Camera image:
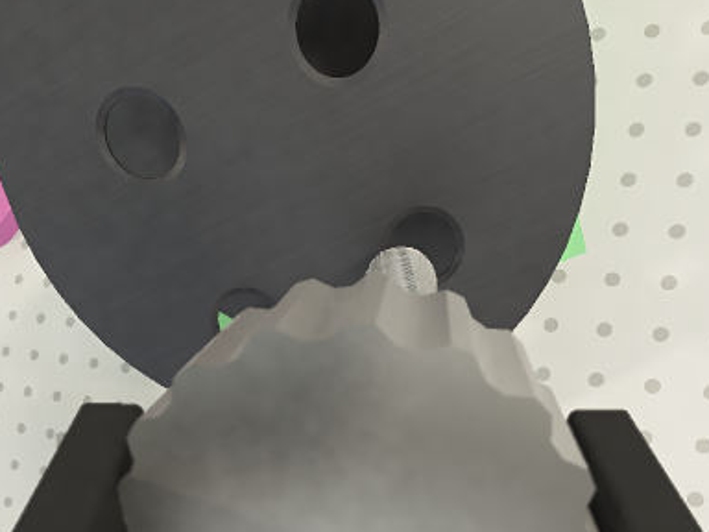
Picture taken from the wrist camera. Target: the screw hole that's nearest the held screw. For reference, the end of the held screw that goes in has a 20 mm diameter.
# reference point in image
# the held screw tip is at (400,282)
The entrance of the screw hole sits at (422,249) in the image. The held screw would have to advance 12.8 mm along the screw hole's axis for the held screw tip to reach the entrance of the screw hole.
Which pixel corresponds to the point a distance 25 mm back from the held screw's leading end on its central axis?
(396,306)
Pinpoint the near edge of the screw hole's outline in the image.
(417,213)
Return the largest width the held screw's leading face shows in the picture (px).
66 px
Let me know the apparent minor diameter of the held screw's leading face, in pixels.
65 px
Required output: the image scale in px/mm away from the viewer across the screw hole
3.5
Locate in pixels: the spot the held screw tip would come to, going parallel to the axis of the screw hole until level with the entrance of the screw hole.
(399,267)
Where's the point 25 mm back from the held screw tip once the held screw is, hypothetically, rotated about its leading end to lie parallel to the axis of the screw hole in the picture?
(403,318)
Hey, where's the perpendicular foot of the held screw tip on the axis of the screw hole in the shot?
(424,263)
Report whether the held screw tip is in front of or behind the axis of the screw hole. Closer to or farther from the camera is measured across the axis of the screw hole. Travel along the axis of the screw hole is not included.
behind
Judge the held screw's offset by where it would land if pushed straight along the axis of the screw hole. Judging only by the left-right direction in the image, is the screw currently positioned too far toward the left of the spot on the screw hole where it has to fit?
Yes
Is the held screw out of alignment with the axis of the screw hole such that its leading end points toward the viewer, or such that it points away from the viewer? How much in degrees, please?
away, 7.4°
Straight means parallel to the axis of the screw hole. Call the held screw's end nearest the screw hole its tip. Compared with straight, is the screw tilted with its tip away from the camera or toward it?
It's tilted with its tip away from the camera.
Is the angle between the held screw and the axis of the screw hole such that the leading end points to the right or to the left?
right
